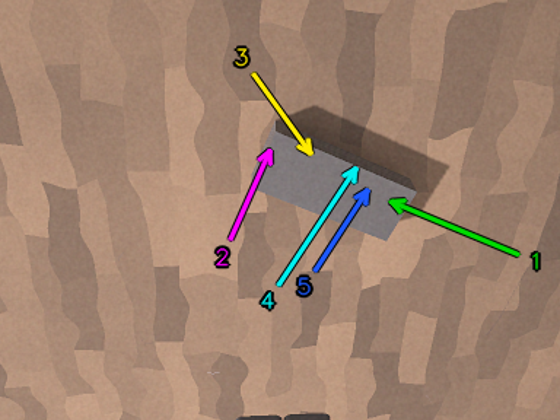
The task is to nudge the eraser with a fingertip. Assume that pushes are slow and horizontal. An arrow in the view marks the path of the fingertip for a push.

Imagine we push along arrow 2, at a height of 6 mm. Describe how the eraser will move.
It slides, and turns clockwise by about 35° (seen from above).
